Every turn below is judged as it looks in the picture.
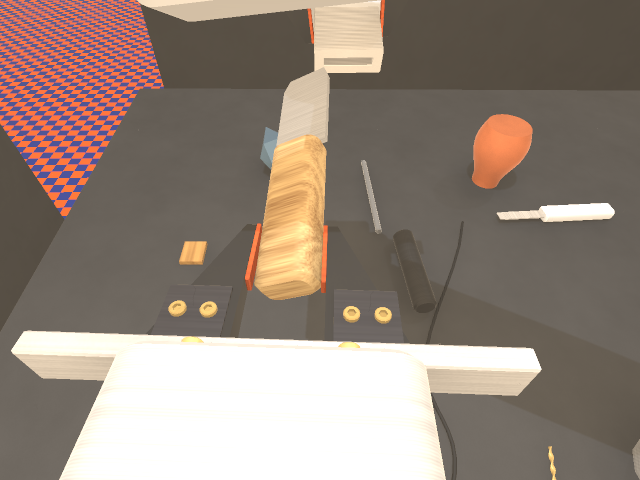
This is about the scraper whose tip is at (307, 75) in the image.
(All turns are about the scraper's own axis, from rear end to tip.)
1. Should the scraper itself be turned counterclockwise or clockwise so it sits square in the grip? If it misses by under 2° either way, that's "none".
Clockwise
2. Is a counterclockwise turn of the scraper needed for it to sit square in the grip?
No
